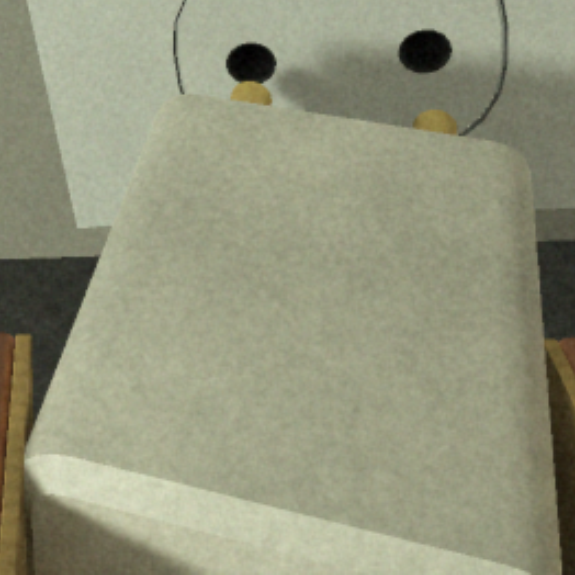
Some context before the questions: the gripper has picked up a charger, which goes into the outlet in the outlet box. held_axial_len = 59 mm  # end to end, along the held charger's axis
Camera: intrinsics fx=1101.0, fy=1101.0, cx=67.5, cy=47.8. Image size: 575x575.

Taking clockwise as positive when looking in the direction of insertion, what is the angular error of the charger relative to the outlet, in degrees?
9.9°

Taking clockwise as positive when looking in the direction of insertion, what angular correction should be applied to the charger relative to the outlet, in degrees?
-9.9°

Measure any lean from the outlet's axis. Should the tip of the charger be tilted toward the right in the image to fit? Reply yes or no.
no

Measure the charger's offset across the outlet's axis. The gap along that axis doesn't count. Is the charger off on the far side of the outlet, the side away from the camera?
Yes

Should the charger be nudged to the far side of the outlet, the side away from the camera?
No

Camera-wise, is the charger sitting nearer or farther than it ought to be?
farther
